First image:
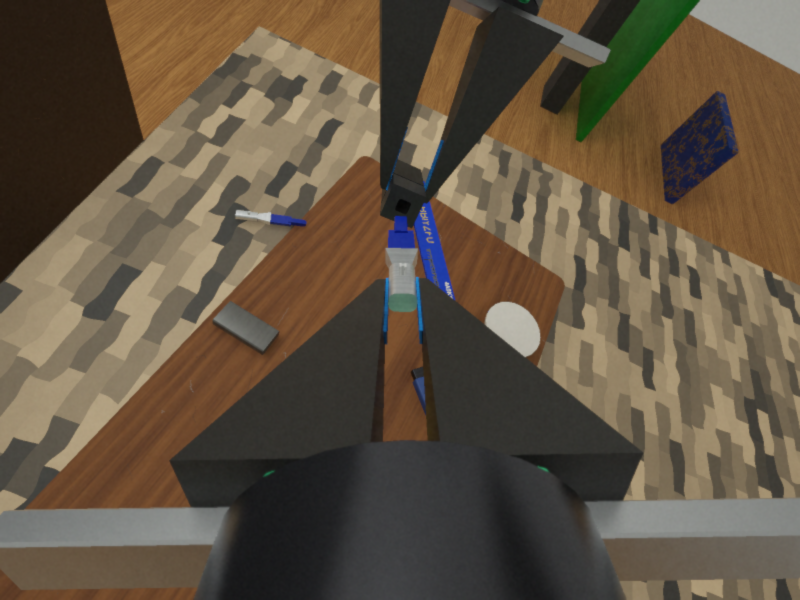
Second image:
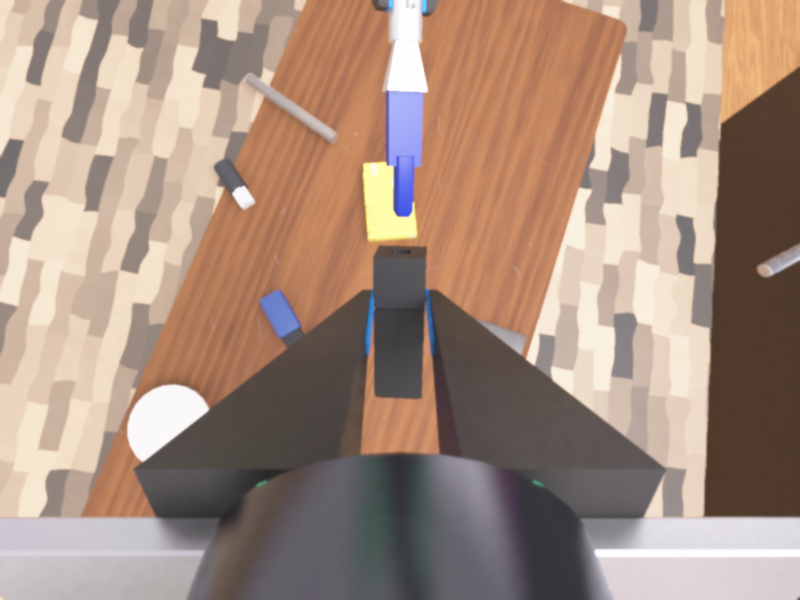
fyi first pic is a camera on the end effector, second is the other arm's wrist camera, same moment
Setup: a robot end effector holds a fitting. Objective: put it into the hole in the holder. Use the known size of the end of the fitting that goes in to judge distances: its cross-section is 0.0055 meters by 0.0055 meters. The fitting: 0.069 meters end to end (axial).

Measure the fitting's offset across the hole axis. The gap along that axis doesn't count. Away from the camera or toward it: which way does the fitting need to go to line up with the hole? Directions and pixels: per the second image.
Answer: toward
